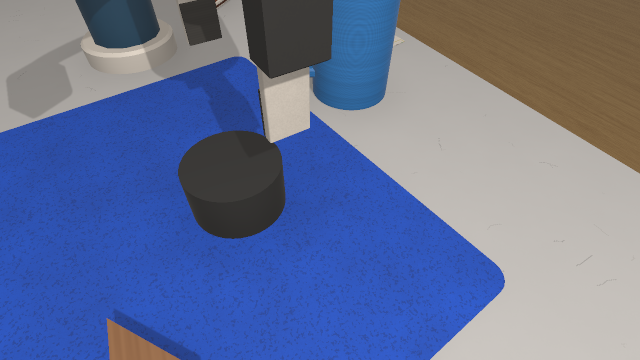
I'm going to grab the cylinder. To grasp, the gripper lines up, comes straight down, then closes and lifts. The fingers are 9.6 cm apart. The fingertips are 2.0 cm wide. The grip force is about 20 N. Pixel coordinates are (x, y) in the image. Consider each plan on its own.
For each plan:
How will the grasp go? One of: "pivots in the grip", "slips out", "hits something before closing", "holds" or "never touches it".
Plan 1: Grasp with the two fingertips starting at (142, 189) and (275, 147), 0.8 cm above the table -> slips out
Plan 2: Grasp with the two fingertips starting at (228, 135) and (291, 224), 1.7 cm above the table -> holds
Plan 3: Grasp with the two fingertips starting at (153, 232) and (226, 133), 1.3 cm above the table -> slips out
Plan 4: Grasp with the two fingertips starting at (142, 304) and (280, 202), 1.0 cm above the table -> hits something before closing
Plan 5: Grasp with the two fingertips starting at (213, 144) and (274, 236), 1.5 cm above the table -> holds
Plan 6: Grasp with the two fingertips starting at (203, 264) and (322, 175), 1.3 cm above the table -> slips out
